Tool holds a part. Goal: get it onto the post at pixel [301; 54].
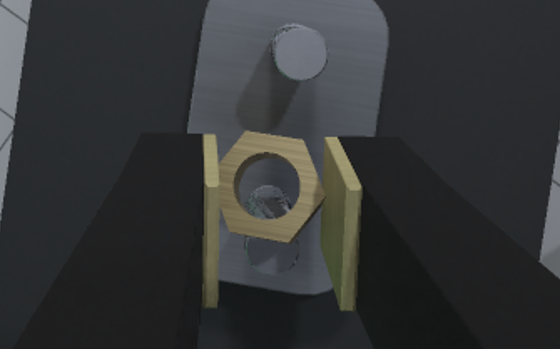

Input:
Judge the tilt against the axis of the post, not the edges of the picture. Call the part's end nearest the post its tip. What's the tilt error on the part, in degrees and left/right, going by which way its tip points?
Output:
6° right
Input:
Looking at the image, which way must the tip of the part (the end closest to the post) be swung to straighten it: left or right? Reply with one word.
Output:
left
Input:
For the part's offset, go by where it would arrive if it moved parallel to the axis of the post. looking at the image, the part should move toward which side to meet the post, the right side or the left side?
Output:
the right side
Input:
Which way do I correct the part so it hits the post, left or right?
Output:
right
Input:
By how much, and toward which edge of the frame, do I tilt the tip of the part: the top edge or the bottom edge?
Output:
16° toward the top edge
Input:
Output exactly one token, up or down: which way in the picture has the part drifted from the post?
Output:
down
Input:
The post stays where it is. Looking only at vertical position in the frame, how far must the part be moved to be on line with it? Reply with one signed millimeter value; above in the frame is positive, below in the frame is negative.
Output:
+21.9 mm
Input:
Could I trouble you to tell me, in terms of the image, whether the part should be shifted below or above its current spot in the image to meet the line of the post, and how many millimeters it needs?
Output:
Above, 21.9 mm
